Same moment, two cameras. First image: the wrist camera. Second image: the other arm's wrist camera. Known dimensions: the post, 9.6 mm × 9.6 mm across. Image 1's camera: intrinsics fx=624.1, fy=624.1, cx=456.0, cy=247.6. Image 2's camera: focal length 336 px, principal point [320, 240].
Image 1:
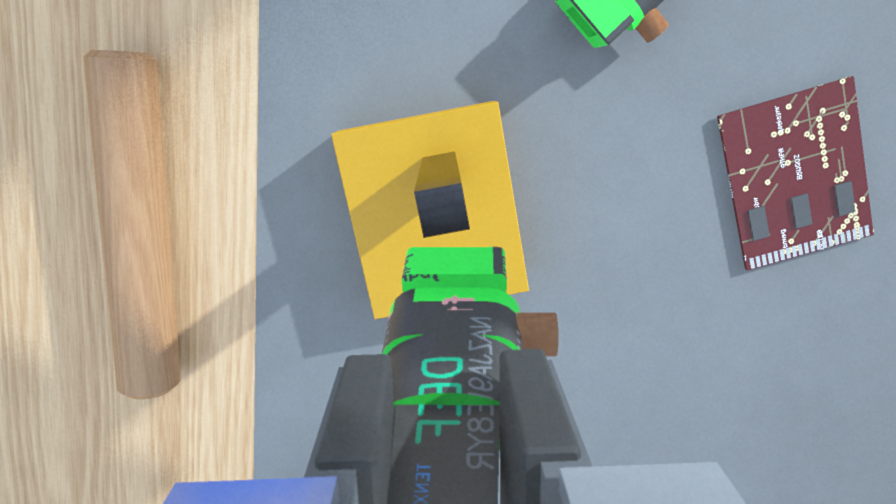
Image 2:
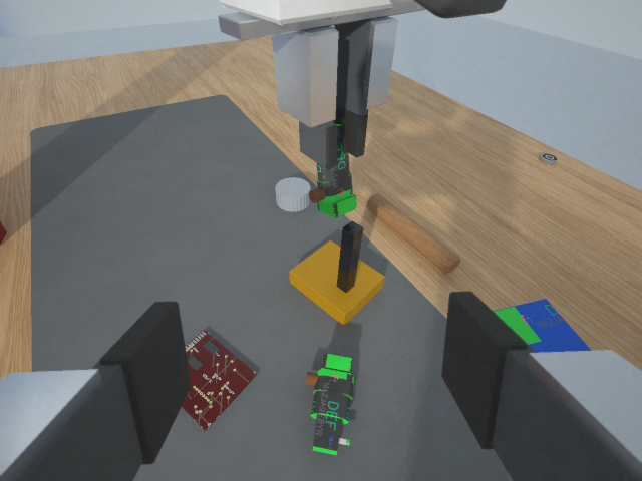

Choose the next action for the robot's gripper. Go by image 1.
Swing the gripped cover's back end 3° right and 18° up in the image, pivoting on its leading end. Roll it 9° counterclockwise, as seen from its back end. Move the gripped cover 2.7 mm left and 13.5 mm up in the image. Then guide it straight on.
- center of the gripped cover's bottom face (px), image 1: [456, 286]
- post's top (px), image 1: [442, 210]
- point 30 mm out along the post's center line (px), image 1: [442, 249]
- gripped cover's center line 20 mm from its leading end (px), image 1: [452, 356]
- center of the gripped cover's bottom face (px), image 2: [337, 209]
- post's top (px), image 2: [353, 227]
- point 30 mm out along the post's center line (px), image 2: [358, 188]
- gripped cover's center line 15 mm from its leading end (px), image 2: [335, 187]
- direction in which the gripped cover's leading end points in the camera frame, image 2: [0.11, 0.87, 0.48]
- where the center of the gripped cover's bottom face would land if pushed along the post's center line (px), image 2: [336, 217]
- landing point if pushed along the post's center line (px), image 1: [455, 276]

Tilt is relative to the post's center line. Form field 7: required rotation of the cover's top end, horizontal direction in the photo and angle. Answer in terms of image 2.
Right, 10°

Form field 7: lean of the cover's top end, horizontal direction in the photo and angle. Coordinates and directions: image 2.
Left, 10°
